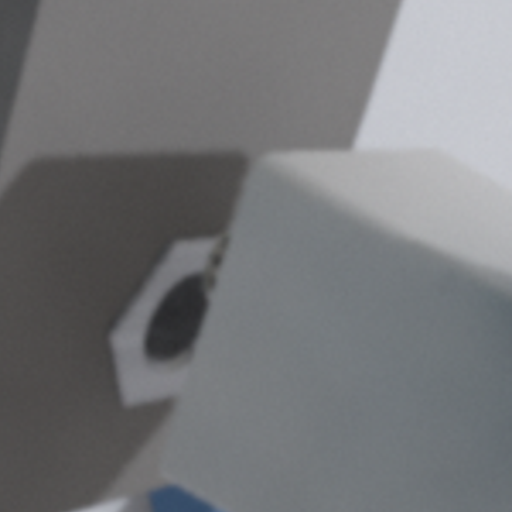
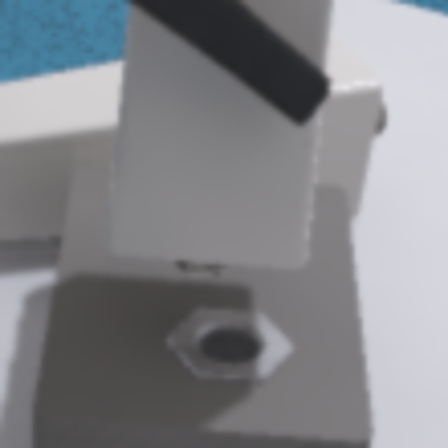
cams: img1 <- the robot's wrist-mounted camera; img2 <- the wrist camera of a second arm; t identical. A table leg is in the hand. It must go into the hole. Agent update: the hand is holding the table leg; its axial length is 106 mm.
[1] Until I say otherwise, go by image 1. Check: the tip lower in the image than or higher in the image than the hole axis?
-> higher

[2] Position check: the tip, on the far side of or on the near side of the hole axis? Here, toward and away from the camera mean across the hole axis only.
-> near side

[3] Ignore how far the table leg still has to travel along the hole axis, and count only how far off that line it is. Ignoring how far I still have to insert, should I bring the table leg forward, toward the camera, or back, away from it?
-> I should bring it back.

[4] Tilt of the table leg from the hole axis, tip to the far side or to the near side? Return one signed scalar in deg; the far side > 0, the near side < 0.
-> 0.0
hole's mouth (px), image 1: (184, 322)
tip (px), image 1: (233, 260)
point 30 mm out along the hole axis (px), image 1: (394, 452)
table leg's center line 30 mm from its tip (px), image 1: (466, 396)
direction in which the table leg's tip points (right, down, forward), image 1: [-0.77, -0.43, 0.47]
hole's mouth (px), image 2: (229, 341)
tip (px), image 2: (201, 262)
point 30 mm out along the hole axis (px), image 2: (250, 185)
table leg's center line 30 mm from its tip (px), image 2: (218, 100)
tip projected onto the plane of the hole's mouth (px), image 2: (197, 301)
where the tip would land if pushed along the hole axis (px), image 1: (178, 228)
